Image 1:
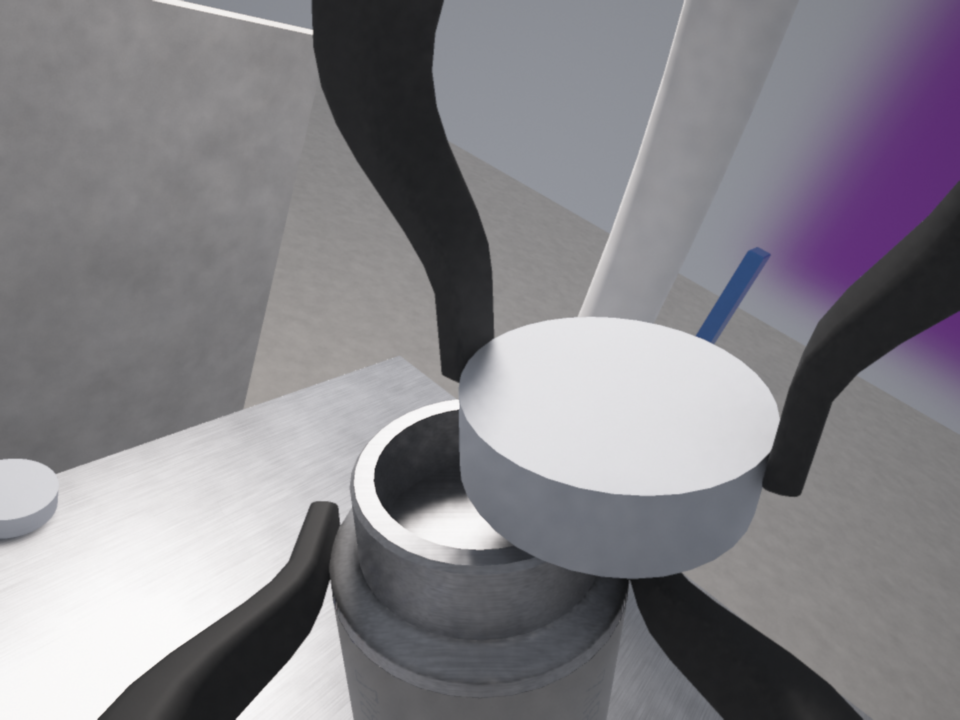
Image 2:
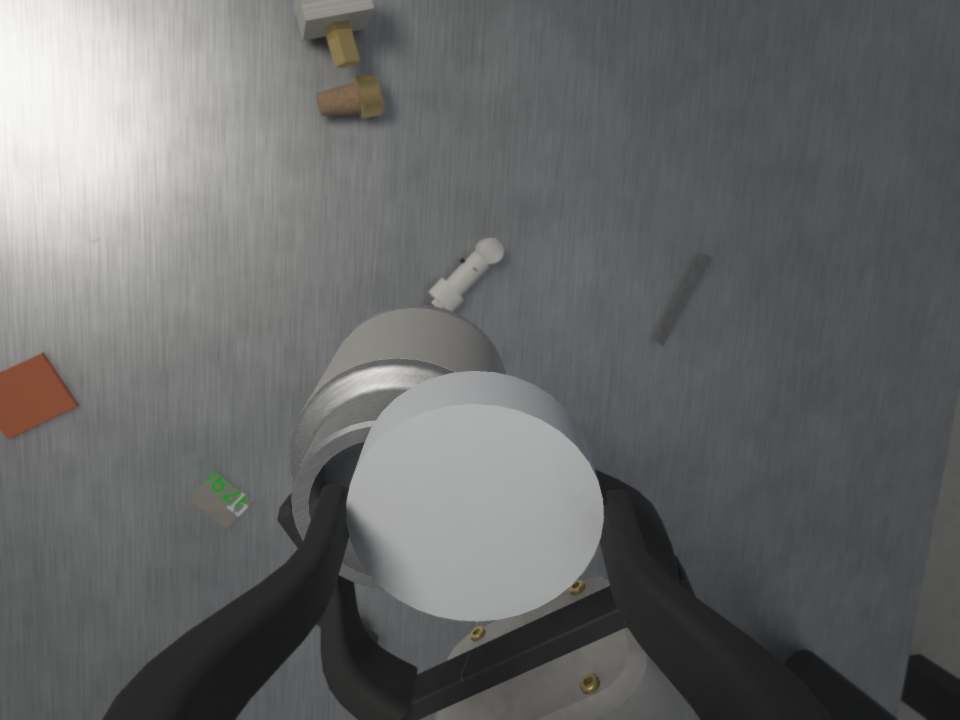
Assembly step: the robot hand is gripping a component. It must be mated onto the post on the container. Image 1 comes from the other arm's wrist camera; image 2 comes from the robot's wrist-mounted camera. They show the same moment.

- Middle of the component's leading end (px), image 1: (603, 464)
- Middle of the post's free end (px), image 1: (480, 468)
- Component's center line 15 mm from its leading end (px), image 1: (612, 392)
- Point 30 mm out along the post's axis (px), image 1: (480, 316)
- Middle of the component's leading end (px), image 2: (475, 476)
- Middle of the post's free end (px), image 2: (391, 512)
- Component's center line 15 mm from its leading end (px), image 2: (474, 518)
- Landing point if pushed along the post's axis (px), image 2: (475, 472)
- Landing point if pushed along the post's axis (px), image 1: (602, 472)
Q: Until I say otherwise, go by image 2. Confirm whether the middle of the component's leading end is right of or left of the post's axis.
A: Right
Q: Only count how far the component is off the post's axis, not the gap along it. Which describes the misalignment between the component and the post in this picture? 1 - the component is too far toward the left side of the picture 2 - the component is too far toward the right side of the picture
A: 2
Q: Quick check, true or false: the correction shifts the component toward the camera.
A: False
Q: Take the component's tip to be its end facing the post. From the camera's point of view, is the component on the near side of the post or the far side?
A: The near side.
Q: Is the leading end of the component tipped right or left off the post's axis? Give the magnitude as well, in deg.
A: 0 degrees
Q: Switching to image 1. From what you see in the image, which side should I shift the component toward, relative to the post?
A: The left
